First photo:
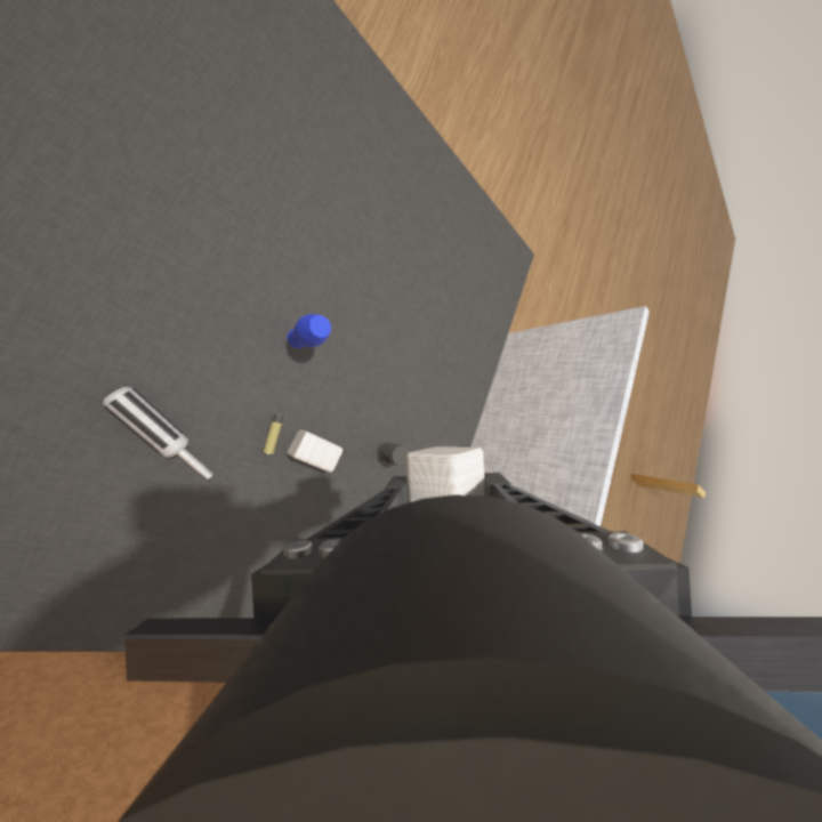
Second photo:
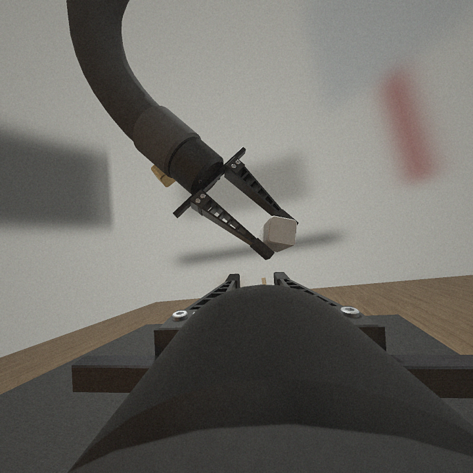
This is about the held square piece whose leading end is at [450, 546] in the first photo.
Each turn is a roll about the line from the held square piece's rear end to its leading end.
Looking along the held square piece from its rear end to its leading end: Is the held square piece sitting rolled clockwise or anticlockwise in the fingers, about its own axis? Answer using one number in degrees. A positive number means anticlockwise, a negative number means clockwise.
-31.7
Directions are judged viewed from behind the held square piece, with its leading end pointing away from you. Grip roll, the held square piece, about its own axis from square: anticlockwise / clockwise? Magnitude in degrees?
Clockwise, 31.7 deg
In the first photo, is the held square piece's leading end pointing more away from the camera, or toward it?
Away
